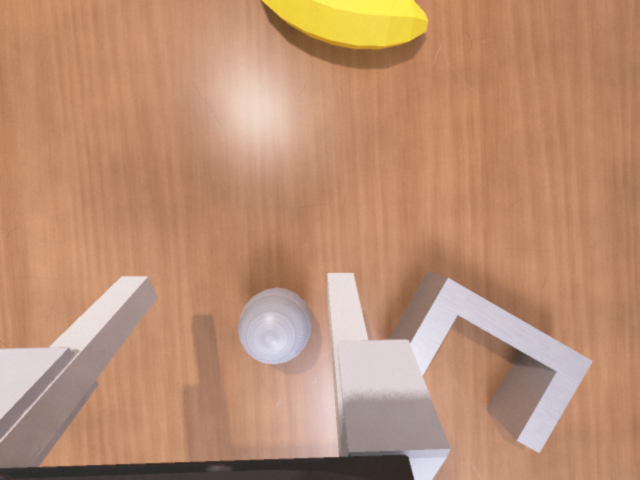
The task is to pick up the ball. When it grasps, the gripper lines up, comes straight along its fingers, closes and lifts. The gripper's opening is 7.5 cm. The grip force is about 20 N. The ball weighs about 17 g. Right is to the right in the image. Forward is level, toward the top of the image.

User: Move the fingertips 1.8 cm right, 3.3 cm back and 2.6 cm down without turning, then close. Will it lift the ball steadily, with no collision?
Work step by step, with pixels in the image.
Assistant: Open fingertips: [219, 337] and [357, 334]
Their height above the table: 1.5 cm
Way in: clear.
The fingers overlap it by 1.8 cm from their tips.
Width at the pads: 3.6 cm
Once gripped, the pads press on it about 10° from head-on.
Weight: about 17 g
Center of mass: [276, 324]
The pads can hold that.
Answer: Yes
